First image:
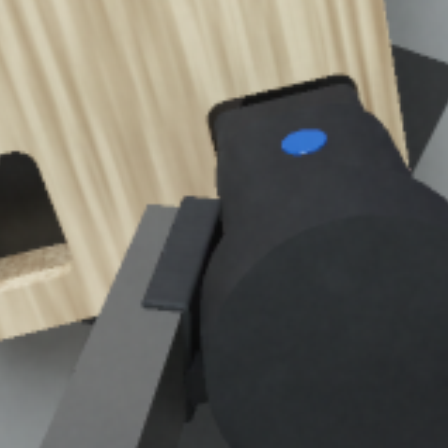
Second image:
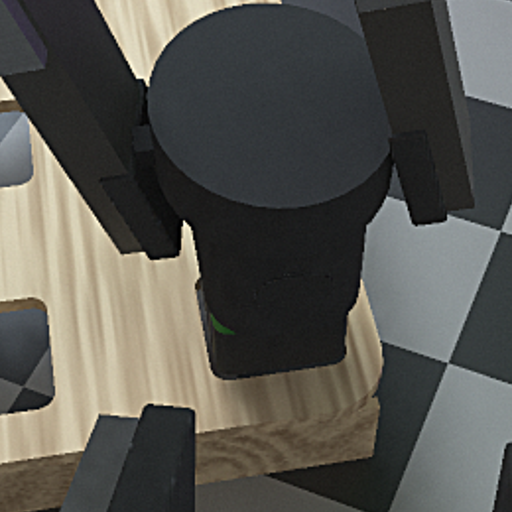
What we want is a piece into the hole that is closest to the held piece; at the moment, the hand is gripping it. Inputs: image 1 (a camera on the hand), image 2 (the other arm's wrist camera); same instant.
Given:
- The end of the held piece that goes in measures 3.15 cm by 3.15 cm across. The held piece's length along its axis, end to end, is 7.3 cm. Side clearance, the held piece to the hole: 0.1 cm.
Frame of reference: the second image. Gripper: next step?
It's lined up and straight, so slide it straight in.
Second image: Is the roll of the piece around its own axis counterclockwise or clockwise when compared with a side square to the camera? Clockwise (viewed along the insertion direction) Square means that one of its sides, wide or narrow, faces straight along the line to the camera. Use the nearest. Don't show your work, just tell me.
Counterclockwise
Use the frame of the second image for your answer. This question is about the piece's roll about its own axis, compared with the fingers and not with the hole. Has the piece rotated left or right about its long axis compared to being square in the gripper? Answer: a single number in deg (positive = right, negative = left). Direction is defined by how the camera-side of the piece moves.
14
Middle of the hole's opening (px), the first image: x=293, y=154
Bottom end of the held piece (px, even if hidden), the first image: x=295, y=156
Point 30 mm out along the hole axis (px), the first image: x=317, y=224
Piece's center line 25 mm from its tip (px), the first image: x=314, y=214
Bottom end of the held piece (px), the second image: x=271, y=318
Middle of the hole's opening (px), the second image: x=269, y=317
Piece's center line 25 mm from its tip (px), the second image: x=271, y=253
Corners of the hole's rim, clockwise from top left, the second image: x=192, y=274, x=321, y=256, x=350, y=362, x=213, y=383
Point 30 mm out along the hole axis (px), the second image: x=270, y=238
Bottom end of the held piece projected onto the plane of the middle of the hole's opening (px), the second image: x=271, y=319
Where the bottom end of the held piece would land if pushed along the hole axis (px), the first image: x=295, y=156
